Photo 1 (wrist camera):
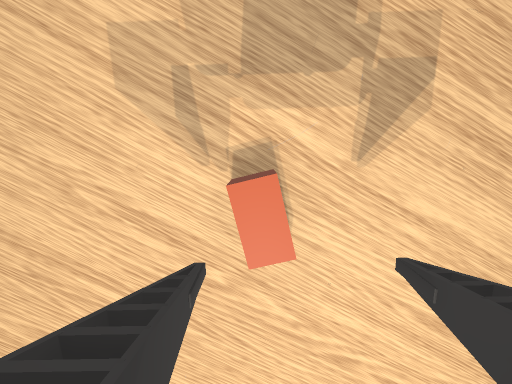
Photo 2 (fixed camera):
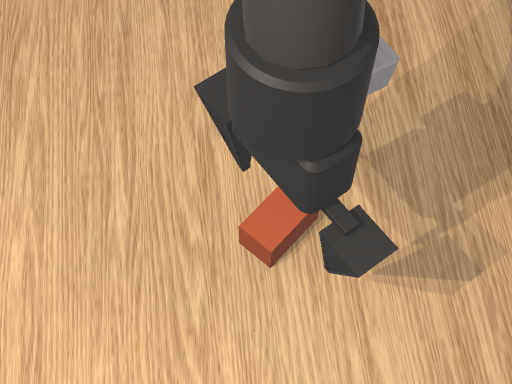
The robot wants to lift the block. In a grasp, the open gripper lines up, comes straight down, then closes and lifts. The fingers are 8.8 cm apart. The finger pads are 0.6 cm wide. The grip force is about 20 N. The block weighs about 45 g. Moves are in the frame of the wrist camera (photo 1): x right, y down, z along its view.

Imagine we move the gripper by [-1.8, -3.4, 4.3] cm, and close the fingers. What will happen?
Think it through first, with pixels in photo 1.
Open fingertips: [192, 193] and [326, 190]
Their height above the table: 1.5 cm
Way in: clear.
The fingers overlap it by 1.5 cm from their tips.
Width at the pads: 3.1 cm
Once gripped, the pads press on it about 10° from head-on.
Weight: about 45 g
Center of mass: [261, 216], 1.7 cm horizontally from the middle of where it's gripped
The pads can hold that.
Answer: It's held firmly, and lifts cleanly.

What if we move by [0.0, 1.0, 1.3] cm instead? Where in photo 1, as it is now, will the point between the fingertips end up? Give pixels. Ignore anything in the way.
[294, 276]

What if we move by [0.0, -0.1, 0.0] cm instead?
[300, 264]

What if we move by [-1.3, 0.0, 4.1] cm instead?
[268, 245]

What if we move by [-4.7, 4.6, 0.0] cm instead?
[199, 365]
